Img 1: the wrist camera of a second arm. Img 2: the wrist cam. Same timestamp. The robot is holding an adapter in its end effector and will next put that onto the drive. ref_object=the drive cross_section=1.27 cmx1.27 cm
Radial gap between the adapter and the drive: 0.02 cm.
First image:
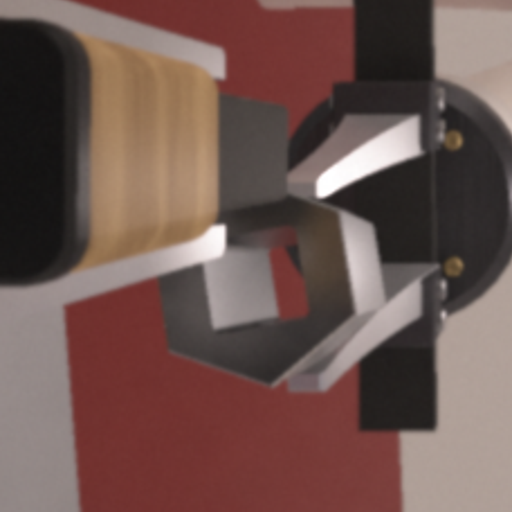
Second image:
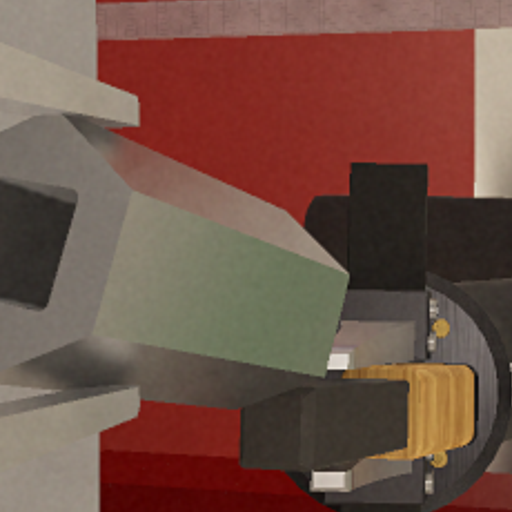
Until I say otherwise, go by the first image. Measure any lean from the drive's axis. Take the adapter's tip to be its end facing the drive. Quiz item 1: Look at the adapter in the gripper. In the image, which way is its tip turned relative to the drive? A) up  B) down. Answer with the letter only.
A
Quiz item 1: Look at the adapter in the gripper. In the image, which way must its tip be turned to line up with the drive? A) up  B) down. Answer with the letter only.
B
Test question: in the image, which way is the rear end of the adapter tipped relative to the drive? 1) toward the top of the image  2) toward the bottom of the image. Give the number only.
2
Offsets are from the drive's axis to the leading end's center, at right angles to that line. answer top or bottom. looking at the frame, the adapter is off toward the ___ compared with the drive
bottom
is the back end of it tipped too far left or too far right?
left
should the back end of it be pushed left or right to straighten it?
right
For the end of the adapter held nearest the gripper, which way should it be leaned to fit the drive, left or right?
right
